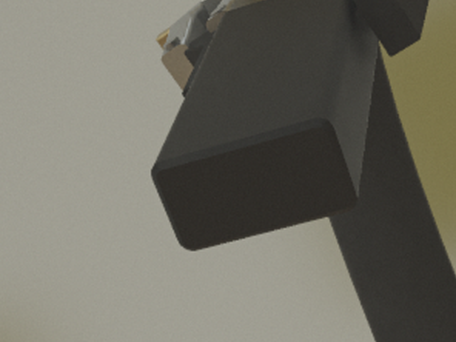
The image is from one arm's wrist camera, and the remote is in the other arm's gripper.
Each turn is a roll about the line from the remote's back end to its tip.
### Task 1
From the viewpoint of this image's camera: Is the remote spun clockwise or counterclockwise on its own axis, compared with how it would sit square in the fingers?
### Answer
Clockwise
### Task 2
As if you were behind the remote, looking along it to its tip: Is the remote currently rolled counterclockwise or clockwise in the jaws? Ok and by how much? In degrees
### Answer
Counterclockwise, 16°
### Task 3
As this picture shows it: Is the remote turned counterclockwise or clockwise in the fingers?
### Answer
Clockwise
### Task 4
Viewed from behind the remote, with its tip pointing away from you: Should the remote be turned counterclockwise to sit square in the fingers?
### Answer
No
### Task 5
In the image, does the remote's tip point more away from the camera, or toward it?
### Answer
Toward
